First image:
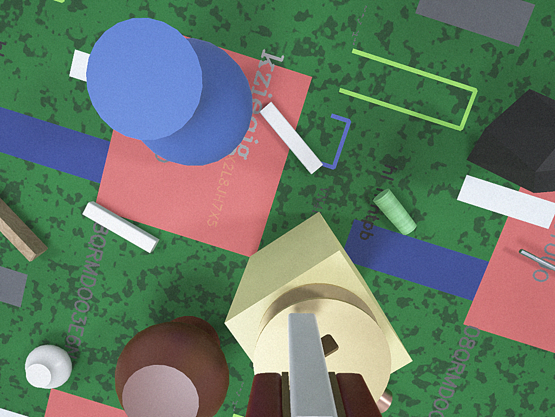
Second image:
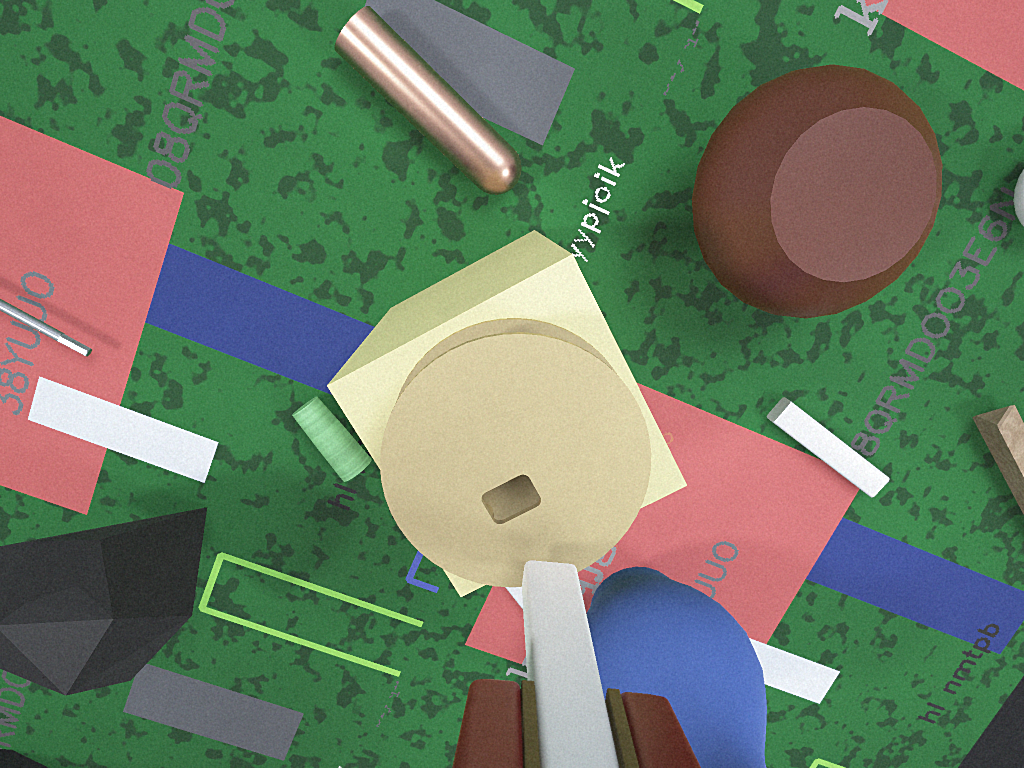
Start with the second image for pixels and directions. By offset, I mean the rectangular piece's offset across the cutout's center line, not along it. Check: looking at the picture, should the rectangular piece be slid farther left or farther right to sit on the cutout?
Farther left
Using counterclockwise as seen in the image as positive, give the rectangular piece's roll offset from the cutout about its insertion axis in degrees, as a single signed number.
-34
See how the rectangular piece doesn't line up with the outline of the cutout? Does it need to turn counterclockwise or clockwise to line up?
counterclockwise
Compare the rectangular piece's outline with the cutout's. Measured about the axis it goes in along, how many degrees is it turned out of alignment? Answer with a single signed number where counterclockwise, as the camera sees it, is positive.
-34 degrees
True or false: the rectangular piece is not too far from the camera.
False
